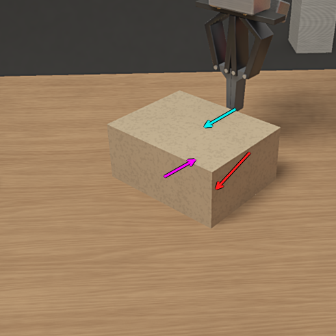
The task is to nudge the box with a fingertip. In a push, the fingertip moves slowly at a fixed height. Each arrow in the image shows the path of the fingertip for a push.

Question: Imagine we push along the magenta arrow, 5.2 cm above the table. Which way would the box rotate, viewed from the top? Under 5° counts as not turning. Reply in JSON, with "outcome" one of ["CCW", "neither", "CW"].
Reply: {"outcome": "CCW"}
